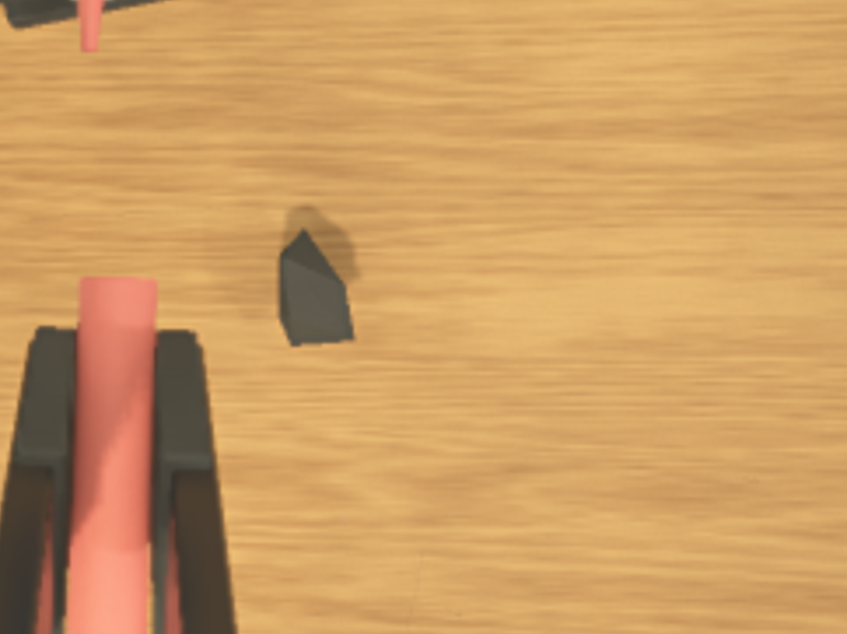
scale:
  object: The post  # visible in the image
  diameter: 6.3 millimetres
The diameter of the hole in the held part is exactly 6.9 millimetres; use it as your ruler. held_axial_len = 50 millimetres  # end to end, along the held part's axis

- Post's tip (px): (89, 51)
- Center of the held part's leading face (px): (118, 278)
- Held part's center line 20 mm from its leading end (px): (113, 444)
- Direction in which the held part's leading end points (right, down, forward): [0.03, -1.00, 0.04]
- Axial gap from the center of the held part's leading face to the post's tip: 27 mm
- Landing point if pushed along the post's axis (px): (124, 56)

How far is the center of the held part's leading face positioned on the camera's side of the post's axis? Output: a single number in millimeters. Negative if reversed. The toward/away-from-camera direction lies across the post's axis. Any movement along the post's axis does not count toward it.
-2

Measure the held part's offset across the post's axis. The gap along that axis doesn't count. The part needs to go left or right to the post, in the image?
Left

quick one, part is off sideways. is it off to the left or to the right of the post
to the right
